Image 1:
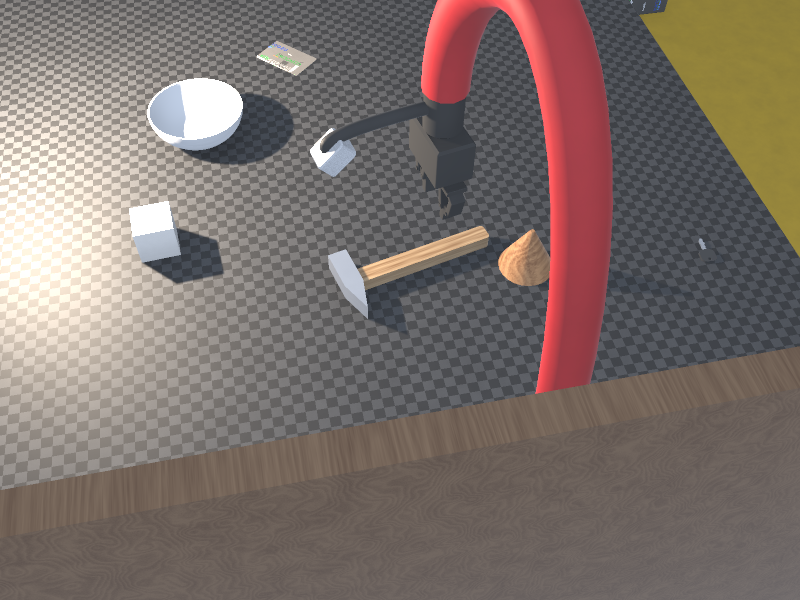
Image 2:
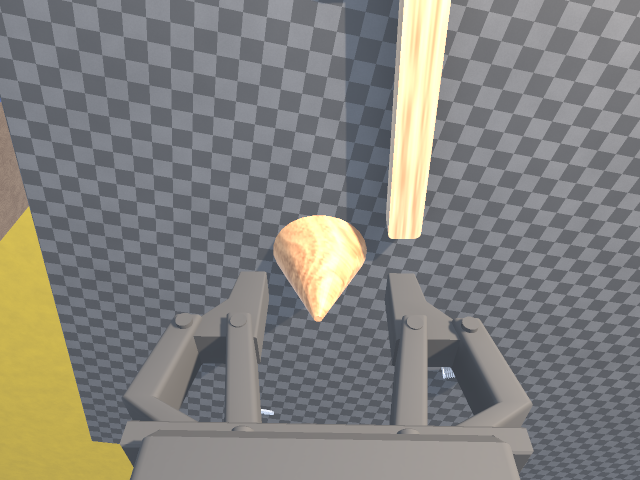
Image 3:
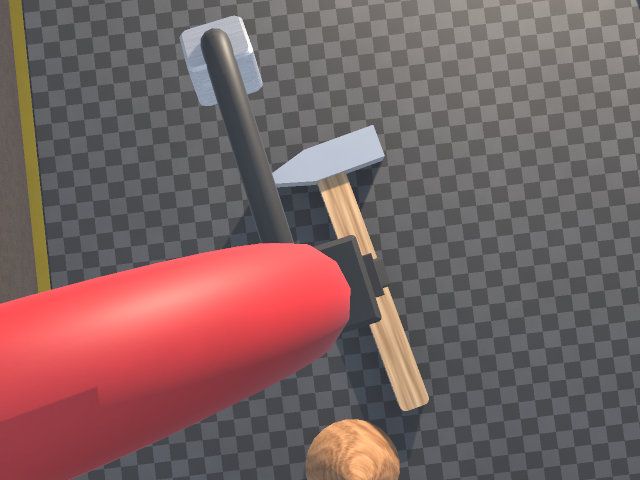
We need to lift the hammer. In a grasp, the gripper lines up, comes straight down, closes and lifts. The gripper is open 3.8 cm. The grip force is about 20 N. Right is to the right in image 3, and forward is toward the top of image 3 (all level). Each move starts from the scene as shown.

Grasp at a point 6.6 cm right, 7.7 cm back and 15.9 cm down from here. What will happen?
A finger hits the hammer on the way in.

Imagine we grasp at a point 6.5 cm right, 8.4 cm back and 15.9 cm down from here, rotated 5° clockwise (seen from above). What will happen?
A finger hits the hammer on the way in.

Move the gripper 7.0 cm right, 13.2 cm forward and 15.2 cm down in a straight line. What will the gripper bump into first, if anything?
The hammer

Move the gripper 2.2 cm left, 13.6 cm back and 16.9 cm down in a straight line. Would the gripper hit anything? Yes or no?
Yes
